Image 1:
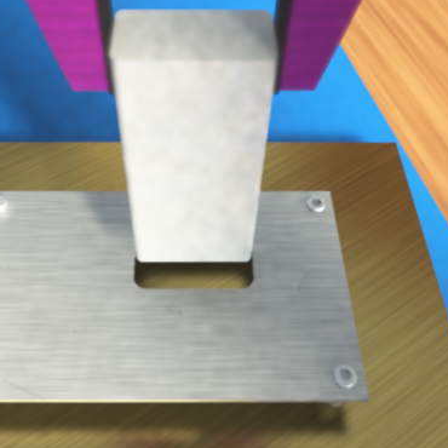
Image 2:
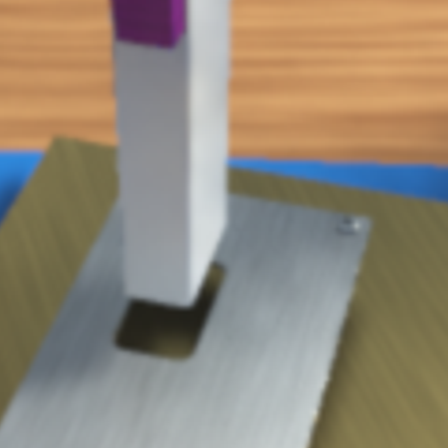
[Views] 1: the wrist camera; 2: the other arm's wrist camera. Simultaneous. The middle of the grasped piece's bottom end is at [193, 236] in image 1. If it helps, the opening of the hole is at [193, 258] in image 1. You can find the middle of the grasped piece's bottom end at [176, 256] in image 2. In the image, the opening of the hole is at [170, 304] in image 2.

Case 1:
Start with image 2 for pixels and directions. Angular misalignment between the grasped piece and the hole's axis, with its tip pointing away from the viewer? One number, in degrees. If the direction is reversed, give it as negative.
0
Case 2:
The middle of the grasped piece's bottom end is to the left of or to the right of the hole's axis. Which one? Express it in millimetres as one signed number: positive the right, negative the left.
1
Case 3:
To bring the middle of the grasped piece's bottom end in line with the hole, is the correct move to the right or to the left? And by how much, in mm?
Left, 1 mm
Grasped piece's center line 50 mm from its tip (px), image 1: [193, 119]
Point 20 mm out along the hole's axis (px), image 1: [193, 222]
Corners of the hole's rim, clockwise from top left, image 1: [136, 229], [250, 229], [255, 288], [132, 288]
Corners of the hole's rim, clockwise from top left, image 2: [152, 250], [230, 264], [190, 363], [107, 347]
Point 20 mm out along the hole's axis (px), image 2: [170, 236]
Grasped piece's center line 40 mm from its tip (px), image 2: [174, 100]
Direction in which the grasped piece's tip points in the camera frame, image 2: [-0.02, 0.68, 0.73]
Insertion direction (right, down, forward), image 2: [-0.02, 0.68, 0.74]
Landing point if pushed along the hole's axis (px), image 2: [176, 305]
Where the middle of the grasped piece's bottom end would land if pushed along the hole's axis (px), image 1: [193, 262]
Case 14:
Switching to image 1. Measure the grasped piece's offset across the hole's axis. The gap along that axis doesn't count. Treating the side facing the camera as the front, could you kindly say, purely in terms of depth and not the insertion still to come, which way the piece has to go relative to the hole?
Toward the back
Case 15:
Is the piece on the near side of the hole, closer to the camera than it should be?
Yes
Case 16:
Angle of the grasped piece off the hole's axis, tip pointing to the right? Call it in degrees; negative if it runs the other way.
0
